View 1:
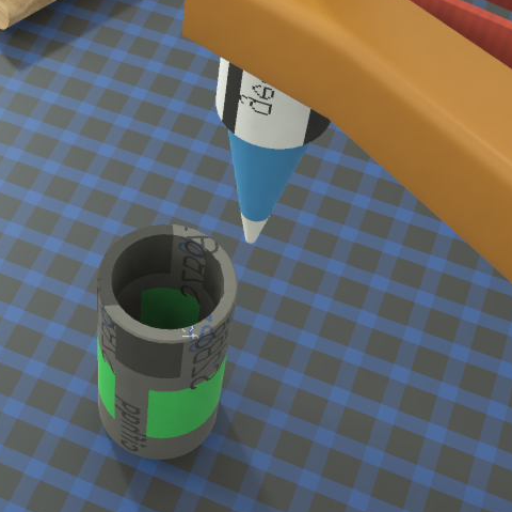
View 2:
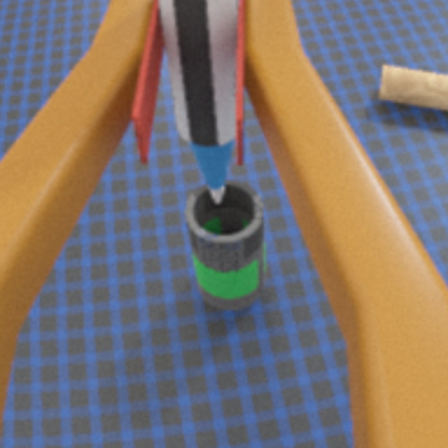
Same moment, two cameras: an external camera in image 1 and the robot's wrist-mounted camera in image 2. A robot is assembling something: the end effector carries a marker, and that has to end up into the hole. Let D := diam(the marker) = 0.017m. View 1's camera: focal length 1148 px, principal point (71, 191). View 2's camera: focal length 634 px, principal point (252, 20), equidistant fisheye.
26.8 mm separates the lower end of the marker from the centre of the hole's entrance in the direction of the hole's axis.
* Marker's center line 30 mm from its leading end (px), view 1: (270, 124)
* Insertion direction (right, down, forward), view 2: [0.02, 0.79, 0.62]
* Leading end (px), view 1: (250, 239)
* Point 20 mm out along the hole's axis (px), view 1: (172, 220)
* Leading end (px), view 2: (217, 200)
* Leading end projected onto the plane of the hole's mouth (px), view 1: (236, 320)
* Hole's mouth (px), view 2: (224, 209)
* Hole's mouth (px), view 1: (167, 280)
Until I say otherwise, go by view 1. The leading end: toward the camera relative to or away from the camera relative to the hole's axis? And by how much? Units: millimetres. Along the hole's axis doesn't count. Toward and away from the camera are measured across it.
Toward, 6.8 mm
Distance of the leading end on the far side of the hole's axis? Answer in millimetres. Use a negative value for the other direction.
-6.8
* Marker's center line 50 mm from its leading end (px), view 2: (205, 78)
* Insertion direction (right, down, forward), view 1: [0.02, 0.60, 0.80]
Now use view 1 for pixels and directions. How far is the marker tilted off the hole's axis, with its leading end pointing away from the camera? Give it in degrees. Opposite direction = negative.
0
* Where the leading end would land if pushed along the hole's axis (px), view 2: (222, 247)
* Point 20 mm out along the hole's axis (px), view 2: (221, 173)
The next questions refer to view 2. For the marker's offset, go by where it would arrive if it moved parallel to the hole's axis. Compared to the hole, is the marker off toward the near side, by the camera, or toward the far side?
Toward the near side, 15.3 mm.
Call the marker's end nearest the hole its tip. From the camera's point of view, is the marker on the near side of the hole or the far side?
The near side.
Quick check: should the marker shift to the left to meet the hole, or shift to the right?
It should shift to the right.
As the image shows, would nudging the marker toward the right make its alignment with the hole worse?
No
